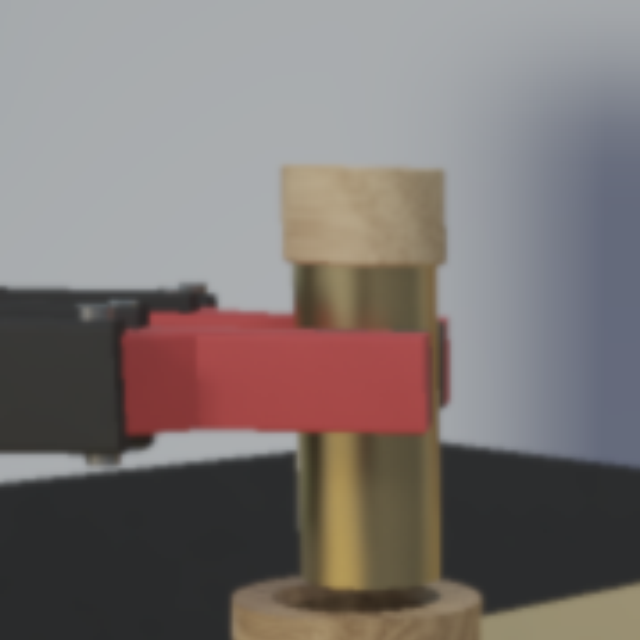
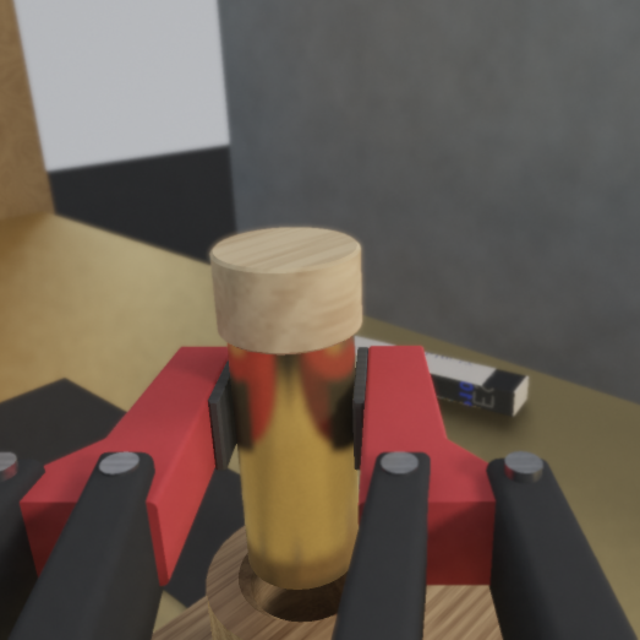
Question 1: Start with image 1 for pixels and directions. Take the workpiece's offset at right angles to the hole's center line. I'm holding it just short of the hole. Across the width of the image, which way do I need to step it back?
To the left.
